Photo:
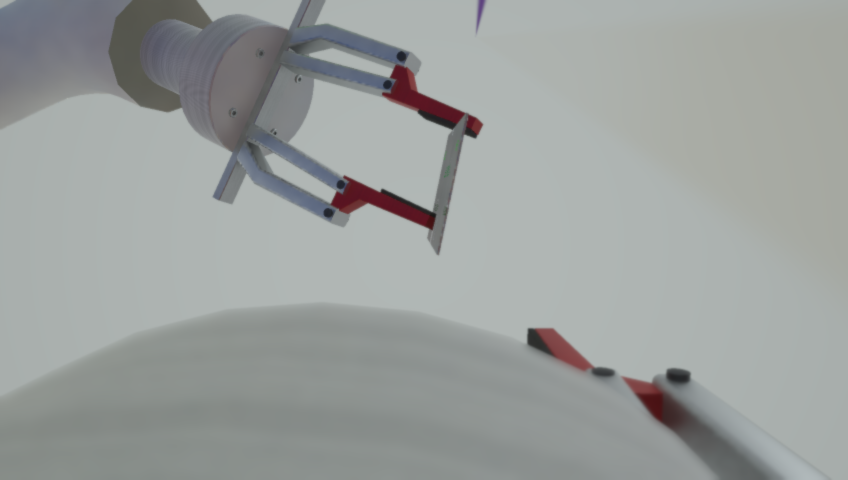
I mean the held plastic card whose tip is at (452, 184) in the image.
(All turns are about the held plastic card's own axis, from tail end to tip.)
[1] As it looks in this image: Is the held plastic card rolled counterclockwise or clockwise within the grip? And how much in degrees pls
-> Counterclockwise, 13.9°
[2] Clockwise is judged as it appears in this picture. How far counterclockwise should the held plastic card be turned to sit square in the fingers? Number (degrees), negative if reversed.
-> -13.9
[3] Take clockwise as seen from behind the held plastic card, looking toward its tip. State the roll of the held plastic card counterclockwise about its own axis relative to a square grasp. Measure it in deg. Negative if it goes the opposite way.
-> -13.9
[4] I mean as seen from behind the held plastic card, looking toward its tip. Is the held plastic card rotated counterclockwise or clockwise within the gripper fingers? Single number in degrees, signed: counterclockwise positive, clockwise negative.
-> -13.9
